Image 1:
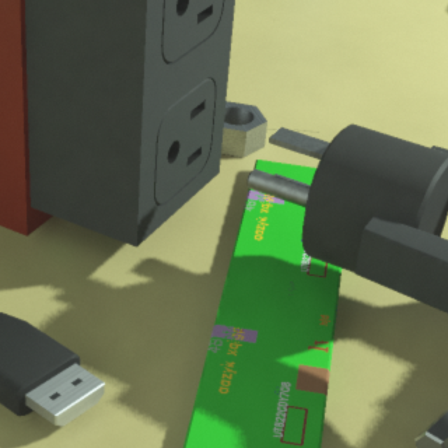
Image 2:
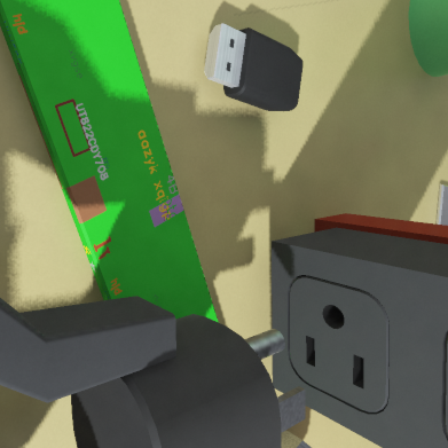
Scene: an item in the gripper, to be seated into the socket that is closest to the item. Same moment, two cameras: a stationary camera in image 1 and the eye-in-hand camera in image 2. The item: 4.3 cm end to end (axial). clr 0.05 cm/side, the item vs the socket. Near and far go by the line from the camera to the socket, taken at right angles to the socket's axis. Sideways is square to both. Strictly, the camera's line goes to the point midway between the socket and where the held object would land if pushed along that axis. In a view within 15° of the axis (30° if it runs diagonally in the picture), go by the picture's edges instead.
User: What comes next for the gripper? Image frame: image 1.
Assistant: It's lined up and straight, so guide it straight in.
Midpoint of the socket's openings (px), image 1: [185, 142]
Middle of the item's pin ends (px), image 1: [261, 167]
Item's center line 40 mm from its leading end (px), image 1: [421, 220]
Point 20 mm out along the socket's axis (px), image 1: [259, 167]
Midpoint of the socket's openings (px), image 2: [333, 340]
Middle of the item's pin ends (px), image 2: [277, 365]
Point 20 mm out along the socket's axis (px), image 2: [279, 364]
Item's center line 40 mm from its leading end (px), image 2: [121, 436]
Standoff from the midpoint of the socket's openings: 0.0204 m
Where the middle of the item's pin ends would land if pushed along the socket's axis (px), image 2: [333, 340]
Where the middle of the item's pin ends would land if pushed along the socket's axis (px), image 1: [186, 141]
